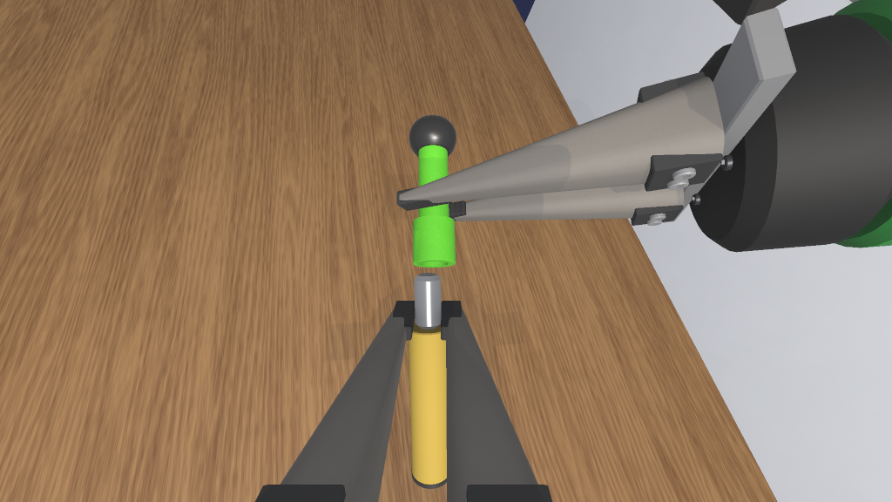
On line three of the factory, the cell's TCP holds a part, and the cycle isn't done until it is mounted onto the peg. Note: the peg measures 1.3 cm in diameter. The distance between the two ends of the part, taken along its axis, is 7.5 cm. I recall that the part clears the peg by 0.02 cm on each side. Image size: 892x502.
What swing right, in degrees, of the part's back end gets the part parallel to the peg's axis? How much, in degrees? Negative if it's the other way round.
-1
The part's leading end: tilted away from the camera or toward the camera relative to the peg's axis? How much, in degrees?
20 deg toward
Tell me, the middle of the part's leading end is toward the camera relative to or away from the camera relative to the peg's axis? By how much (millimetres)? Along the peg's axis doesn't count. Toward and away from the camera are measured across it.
Can't tell exactly from this view: probably between 11.0 mm toward and 0.0 mm. I'd look again from closer, or from another side.
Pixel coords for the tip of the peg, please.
(427, 274)
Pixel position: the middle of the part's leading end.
(434, 264)
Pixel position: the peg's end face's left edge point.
(418, 274)
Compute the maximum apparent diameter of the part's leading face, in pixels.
43
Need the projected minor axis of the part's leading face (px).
8
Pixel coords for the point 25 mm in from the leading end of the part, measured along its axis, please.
(433, 214)
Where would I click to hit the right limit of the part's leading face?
(455, 263)
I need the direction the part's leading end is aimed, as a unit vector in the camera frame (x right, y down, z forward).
[0.02, 0.98, -0.22]
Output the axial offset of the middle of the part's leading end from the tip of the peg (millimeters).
5.4
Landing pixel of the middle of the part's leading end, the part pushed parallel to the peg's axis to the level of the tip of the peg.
(434, 275)
